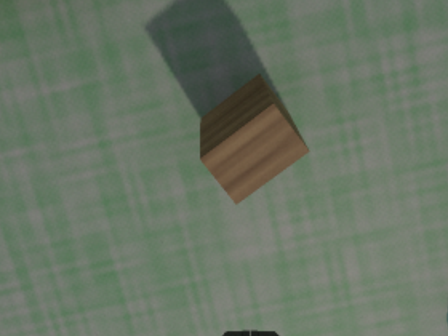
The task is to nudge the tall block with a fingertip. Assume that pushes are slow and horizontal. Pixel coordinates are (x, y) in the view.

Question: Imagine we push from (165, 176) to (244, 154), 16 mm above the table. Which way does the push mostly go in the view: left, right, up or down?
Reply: right

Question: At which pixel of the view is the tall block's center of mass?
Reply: (248, 133)

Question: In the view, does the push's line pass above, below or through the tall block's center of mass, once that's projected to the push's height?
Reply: Below it

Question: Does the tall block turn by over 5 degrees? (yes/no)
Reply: yes
